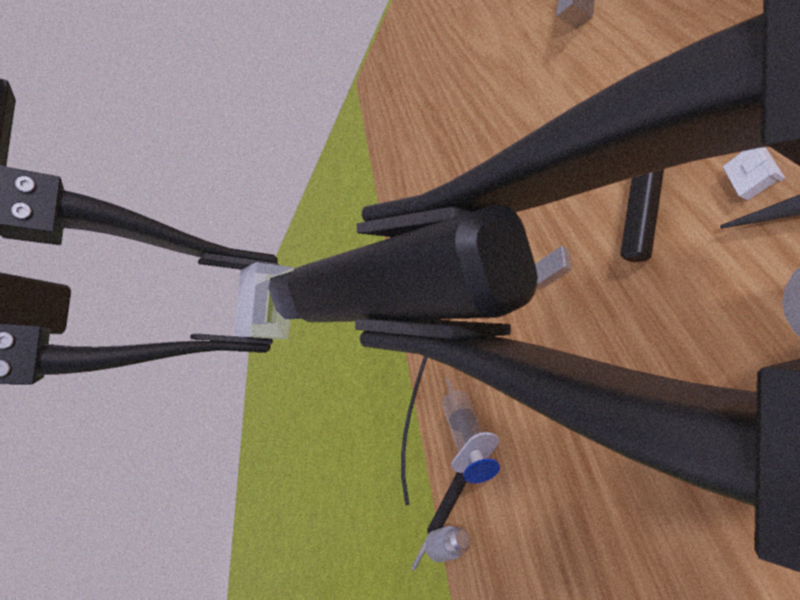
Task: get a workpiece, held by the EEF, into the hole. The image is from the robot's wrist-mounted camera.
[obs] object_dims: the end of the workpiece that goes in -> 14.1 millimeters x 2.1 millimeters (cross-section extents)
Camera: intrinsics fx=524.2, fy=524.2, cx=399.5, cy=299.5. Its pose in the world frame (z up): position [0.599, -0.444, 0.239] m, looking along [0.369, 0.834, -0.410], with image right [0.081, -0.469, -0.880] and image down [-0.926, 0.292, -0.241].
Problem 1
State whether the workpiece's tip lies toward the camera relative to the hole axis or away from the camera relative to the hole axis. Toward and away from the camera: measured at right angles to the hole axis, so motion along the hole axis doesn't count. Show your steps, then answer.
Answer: Tip at (273, 298), hole at (273, 301)
Gap along the axis ≈ 11.6 mm
Pushed straight in, it lands at (264, 301)
Its miss has a component of 8.5 px toward the camera
Scale that way ≈ 2.81 px/mm
Offset = 8.5 / 2.81 = 3.0 mm
So: Toward

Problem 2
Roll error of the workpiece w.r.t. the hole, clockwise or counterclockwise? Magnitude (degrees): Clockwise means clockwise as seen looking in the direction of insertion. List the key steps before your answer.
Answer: Across its tip, its midline runs from (269, 287) to (277, 310)
Matched to the hole, that would run from (274, 287) to (272, 310)
So it's rolled about 25° counterclockwise
So: 25 degrees counterclockwise

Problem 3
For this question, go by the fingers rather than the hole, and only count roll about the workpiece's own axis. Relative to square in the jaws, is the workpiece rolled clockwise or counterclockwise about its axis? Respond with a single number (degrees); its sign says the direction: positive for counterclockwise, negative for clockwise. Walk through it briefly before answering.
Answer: Across its tip, its midline runs from (269, 287) to (277, 310)
Square in the fingers, that would run from (273, 287) to (273, 310)
So it's rolled about 20° counterclockwise
So: 20

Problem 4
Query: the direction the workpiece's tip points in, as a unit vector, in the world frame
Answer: [0.24, 0.97, 0.07]

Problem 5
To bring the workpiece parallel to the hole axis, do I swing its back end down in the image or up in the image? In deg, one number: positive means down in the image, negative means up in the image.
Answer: -1

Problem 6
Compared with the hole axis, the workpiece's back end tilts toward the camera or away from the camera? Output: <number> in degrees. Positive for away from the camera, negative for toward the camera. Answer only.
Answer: 0

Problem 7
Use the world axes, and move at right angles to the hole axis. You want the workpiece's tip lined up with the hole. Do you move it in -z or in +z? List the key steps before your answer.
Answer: Move down in the image ≈ 0.7 mm, along [-0.86, 0.22, -0.46]
Move away from the camera ≈ 3.0 mm, along [0.46, -0.05, -0.89]
z: 0.7 × -0.46 + 3.0 × -0.89 = -3.0 mm
So: -z
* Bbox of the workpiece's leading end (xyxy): [268, 287, 278, 310]
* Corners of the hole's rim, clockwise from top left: (270, 279), (279, 280), (275, 323), (266, 322)
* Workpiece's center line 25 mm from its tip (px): (298, 294)
